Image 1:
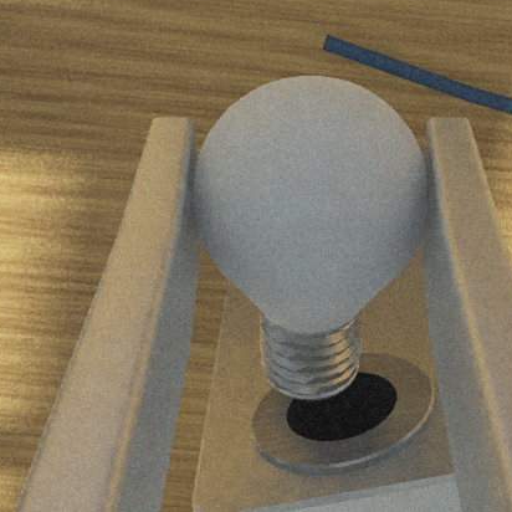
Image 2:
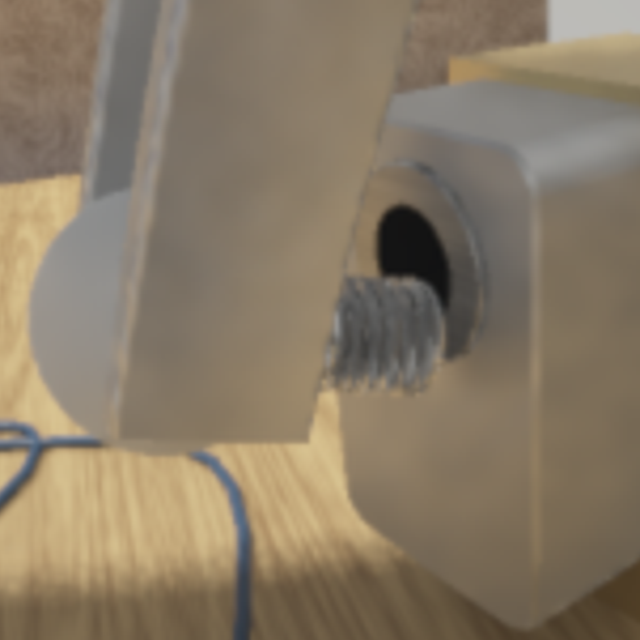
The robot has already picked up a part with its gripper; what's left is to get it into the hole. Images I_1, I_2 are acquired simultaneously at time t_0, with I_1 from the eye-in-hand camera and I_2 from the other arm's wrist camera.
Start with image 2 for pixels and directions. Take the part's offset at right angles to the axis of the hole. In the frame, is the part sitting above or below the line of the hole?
Below

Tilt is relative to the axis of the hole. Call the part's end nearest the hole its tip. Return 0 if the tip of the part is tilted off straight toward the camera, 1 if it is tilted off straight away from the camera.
0

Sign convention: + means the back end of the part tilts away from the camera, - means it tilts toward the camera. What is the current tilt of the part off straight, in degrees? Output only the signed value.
+4

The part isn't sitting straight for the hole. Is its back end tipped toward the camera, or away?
Away

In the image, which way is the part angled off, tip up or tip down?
Tip down

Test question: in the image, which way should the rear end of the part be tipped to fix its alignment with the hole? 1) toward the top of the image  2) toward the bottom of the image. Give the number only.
2

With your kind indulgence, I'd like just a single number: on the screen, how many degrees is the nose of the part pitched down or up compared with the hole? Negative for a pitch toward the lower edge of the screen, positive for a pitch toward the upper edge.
-20°
